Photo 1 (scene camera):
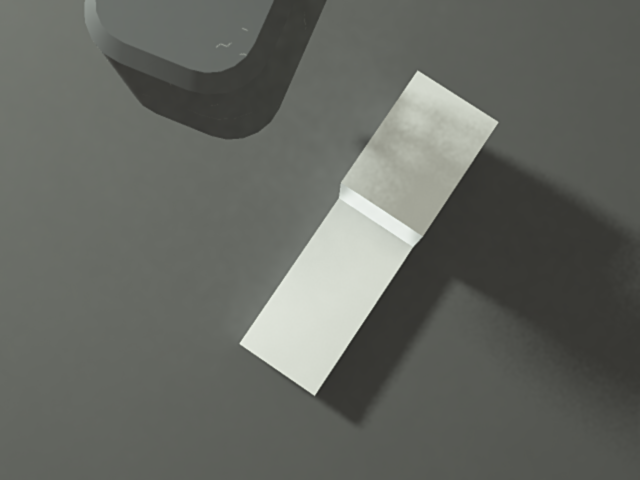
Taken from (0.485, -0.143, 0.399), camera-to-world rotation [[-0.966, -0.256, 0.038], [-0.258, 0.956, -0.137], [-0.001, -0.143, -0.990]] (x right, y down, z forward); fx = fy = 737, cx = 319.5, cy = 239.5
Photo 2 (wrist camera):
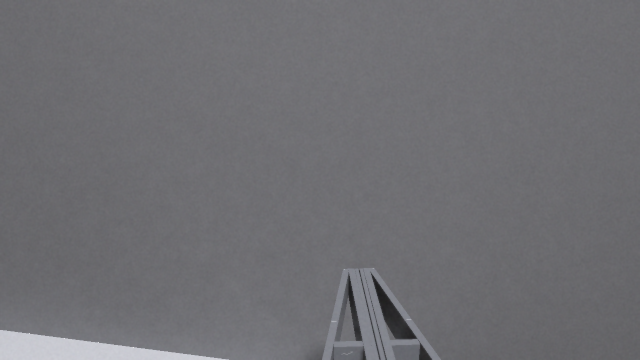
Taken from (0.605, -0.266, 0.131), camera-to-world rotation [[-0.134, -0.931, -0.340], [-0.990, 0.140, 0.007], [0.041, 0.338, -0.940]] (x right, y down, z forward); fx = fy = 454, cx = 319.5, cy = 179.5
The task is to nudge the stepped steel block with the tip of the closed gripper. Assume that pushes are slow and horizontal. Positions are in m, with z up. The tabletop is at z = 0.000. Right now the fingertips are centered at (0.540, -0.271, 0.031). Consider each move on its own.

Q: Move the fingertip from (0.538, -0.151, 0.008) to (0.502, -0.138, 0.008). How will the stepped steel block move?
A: It slides, and turns counterclockwise by about 10° (seen from above).

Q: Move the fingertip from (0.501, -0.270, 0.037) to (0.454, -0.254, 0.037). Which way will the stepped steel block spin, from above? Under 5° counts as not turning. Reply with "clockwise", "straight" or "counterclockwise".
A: clockwise

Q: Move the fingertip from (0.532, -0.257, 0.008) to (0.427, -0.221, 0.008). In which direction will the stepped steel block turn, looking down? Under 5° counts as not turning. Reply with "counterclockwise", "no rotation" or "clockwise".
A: clockwise

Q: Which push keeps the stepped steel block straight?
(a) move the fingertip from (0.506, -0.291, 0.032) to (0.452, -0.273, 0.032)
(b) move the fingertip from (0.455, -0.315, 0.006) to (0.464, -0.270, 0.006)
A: (b)

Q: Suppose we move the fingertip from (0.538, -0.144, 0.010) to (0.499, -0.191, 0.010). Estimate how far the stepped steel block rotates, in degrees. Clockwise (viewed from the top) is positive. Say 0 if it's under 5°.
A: -8

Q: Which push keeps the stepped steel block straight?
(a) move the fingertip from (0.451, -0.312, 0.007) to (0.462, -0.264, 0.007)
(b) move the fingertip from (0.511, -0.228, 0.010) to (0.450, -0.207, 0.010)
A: (a)

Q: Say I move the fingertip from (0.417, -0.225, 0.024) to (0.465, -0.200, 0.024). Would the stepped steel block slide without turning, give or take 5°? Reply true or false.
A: false

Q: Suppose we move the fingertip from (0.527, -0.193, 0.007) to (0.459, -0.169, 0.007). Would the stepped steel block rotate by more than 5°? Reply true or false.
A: true

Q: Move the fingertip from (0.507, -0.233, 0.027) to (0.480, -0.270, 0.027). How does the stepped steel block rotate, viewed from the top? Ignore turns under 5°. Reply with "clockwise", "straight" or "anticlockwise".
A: straight

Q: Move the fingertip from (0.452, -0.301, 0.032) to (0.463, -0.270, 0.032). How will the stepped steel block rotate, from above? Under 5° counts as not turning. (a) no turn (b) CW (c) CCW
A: a

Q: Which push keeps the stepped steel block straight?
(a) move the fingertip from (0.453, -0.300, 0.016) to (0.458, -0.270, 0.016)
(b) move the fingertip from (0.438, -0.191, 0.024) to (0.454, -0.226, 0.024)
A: (a)

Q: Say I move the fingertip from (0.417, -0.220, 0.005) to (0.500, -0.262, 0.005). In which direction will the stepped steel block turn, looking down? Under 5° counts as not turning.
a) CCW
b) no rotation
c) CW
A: a
